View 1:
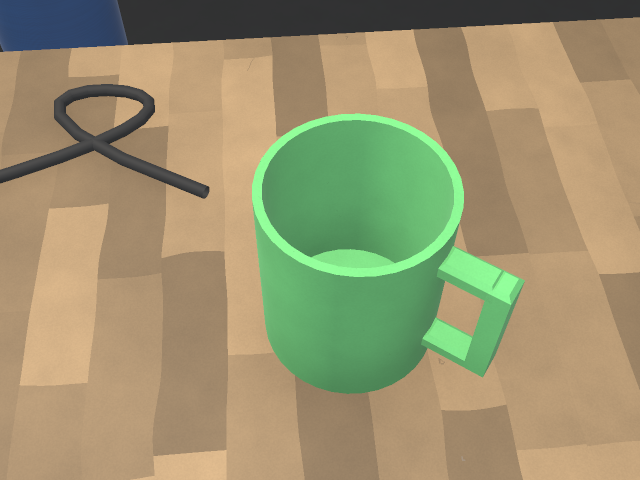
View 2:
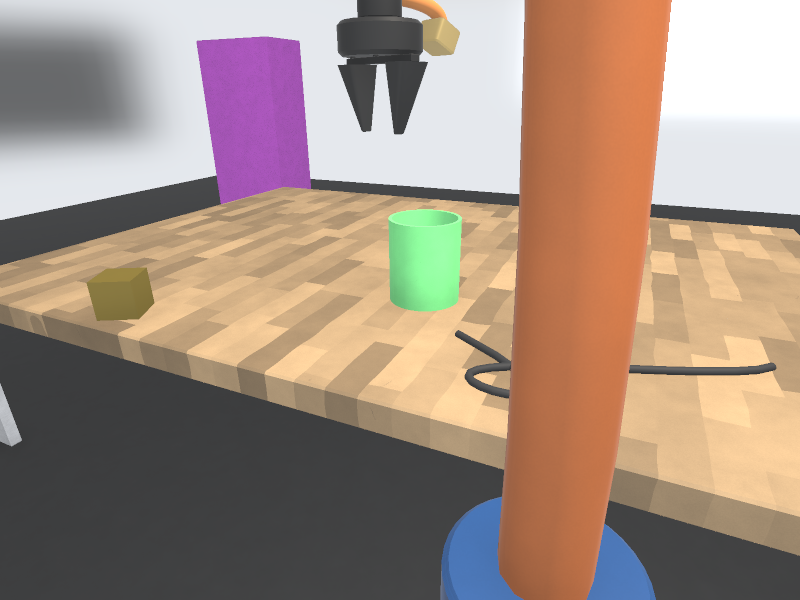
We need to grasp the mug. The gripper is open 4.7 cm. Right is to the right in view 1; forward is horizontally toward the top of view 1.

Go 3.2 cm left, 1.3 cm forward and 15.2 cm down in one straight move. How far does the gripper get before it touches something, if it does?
About 8.7 cm
